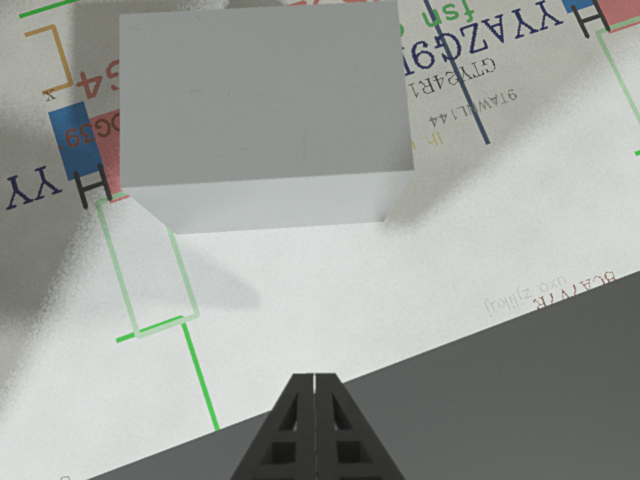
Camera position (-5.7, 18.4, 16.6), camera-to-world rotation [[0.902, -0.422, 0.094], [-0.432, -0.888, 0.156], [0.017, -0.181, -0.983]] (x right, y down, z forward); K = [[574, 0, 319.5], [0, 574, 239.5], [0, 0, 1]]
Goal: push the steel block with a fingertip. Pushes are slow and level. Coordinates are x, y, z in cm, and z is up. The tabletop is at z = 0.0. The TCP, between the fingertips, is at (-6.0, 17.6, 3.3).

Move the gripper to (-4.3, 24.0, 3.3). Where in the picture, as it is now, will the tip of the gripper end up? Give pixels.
(266, 111)

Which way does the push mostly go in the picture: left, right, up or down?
up

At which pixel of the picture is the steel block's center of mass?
(271, 133)

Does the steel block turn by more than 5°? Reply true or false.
false

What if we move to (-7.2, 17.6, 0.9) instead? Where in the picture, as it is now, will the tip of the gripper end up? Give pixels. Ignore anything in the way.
(271, 397)

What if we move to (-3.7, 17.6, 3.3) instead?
(406, 336)
